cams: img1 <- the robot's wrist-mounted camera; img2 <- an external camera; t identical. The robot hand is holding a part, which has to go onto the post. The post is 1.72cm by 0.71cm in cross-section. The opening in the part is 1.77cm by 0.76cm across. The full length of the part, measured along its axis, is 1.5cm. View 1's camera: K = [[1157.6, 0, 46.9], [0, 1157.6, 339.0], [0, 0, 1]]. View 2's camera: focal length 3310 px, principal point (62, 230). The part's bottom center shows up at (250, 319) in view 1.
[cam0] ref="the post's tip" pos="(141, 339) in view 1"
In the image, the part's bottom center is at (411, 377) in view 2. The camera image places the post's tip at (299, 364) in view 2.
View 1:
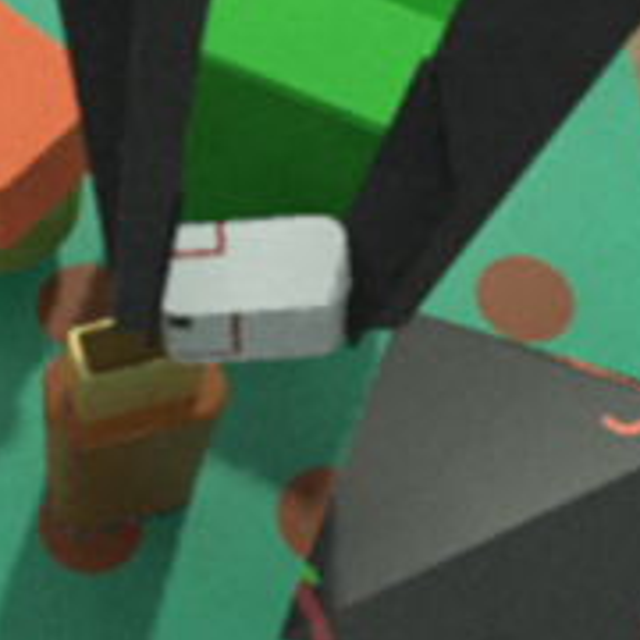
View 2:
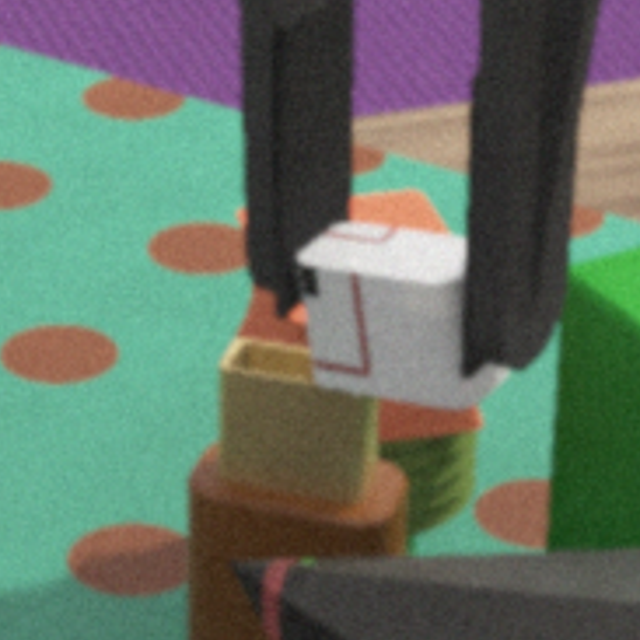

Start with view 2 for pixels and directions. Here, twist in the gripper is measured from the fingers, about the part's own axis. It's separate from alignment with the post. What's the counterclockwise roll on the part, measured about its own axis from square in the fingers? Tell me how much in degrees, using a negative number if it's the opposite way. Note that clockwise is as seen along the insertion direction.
0
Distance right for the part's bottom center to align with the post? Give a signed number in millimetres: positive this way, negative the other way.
-12.4
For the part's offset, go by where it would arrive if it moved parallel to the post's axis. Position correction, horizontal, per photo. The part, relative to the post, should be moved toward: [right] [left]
Left
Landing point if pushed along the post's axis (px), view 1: (248, 325)
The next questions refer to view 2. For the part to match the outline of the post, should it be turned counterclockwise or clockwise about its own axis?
Counterclockwise
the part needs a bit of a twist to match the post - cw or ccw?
ccw
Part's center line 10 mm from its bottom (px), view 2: (400, 296)
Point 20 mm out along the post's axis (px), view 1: (152, 263)
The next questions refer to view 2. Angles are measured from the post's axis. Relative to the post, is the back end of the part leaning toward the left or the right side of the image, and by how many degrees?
Toward the left side, 9 degrees
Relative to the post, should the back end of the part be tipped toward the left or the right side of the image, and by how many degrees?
Toward the right side, 9 degrees
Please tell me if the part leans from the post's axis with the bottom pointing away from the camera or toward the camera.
Toward
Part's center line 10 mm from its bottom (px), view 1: (249, 285)
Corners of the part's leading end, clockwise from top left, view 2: (305, 385), (355, 342), (518, 369), (469, 414)
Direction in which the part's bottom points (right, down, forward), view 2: [0.16, 0.90, 0.40]
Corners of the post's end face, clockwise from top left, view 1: (66, 331), (198, 297), (217, 347), (82, 382)
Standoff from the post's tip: 1.8 mm
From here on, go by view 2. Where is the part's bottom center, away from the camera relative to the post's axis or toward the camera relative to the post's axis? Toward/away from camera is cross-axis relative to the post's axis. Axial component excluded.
Toward
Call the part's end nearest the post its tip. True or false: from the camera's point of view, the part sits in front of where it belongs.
True
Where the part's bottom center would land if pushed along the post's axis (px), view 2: (410, 391)
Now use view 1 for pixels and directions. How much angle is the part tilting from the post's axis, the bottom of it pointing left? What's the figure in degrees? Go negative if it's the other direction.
-8
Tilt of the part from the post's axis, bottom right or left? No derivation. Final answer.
Right
